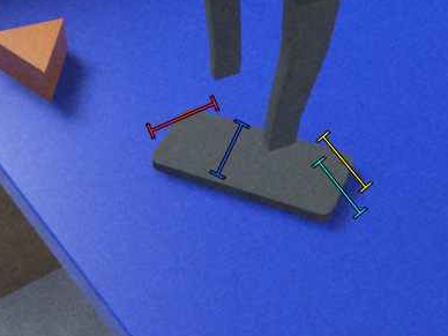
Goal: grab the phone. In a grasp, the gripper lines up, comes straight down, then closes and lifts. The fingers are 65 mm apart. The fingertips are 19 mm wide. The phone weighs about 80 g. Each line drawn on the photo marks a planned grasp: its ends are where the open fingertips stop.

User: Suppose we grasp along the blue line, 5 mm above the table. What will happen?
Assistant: A finger hits the phone on the way in.
